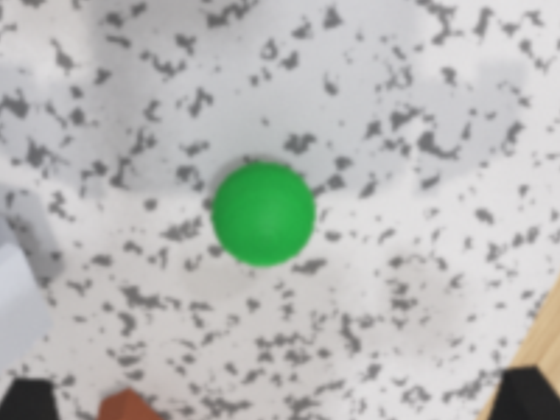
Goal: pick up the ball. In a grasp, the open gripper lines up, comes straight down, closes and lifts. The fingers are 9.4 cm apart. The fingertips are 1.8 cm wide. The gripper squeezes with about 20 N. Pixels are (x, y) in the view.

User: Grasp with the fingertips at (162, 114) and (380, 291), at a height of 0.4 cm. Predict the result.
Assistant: It's held firmly, and lifts cleanly.
